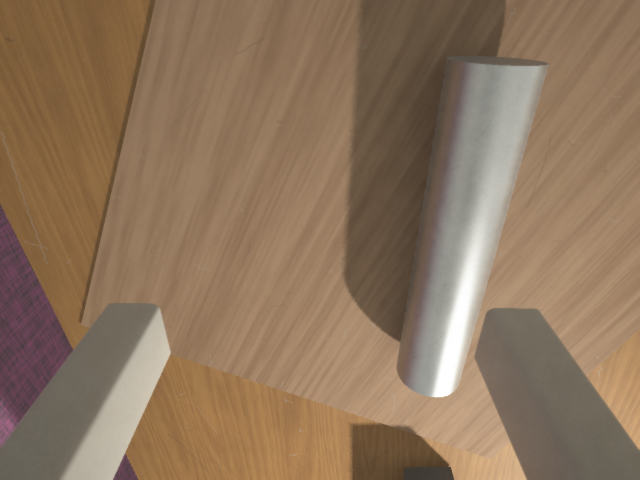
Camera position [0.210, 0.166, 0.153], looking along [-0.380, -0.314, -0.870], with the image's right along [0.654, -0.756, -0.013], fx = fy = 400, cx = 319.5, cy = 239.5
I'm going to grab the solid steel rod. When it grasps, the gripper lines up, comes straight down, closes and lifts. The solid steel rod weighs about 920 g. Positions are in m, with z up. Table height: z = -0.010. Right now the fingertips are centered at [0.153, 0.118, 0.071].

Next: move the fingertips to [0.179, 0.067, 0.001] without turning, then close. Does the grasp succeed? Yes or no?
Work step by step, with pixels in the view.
Open fingertips: [353, 242] and [546, 244]
Their height above the table: 0.011 m
Way in: clear.
The fingers overlap it by 0.021 m from their tips.
Width at the pads: 0.031 m
Once gripped, the pads press on it head-on.
Weight: about 920 g
Center of mass: [454, 249], 0.001 m horizontally from the middle of where it's gripped
The pads can hold that.
Answer: Yes
